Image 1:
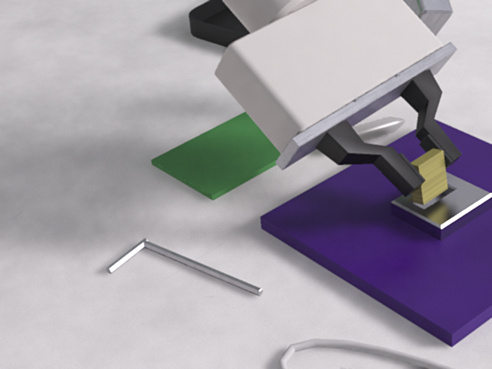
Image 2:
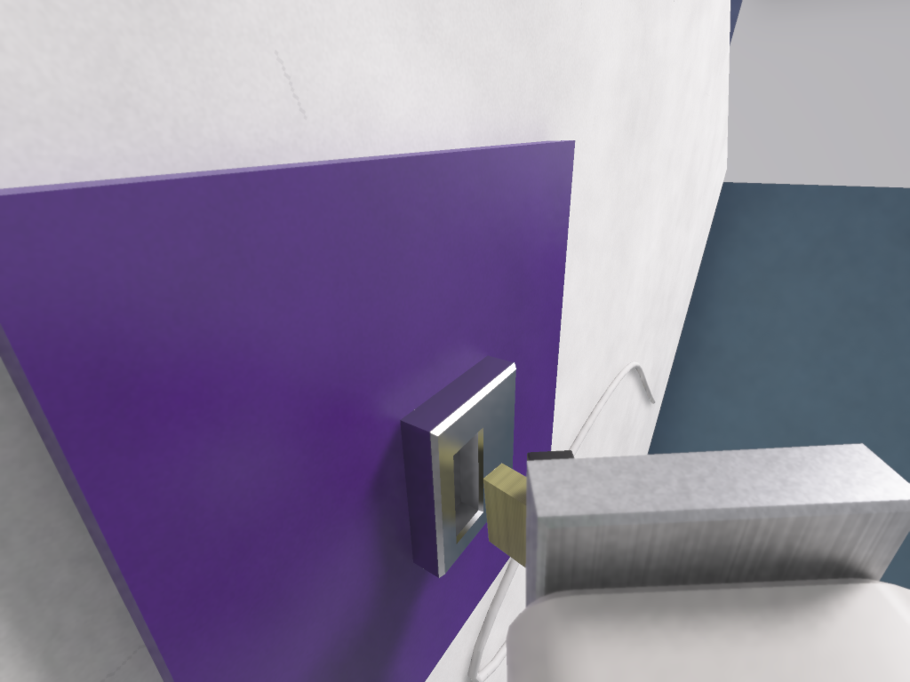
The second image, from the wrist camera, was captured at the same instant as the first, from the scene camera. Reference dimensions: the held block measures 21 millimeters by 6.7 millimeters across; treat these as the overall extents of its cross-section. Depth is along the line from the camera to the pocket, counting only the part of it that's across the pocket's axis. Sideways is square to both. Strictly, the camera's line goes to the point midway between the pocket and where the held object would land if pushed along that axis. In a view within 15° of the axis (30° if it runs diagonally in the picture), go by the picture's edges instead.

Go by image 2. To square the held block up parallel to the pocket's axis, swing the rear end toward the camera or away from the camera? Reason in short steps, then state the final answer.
If it were straight, the held block would be seen about 69° from end-on
It's seen about 62° from end-on
Its rear end leans 69 - 62 = 7° toward the camera, so its leading end points away from the camera
=> Away

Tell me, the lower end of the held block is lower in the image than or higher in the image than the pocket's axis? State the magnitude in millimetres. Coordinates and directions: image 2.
Lower, 1.0 mm

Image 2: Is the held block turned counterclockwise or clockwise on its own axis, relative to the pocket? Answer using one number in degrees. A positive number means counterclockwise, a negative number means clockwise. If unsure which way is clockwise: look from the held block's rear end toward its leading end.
4

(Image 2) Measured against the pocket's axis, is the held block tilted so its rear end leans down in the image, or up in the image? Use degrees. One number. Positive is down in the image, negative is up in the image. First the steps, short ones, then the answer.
Leading end at (494, 502)
10 mm back along its center line: (527, 524)
If it were straight, that would be at (531, 519)
The difference has a component of 5.6 px down in the image
At about 4.47 px/mm, that's 5.6 / 4.47 = 1.3 mm
Its rear end leans asin(1.3 / 10) = 7° that way, so its leading end points up in the image
=> 7

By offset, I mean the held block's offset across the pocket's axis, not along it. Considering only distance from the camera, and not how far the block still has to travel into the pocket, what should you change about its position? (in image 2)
Move it closer to the camera

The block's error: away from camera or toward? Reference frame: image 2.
Away from the camera.
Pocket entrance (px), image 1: (432, 194)
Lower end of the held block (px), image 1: (430, 195)
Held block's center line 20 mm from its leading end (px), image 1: (426, 161)
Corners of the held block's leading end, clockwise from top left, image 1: (413, 202), (437, 186), (447, 188), (423, 205)
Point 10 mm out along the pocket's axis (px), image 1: (432, 178)
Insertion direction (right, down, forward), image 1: [0.08, 0.83, 0.55]
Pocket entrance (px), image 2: (469, 486)
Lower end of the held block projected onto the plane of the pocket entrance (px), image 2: (479, 495)
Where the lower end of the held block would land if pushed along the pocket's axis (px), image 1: (430, 202)

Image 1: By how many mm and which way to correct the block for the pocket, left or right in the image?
0.8 mm right
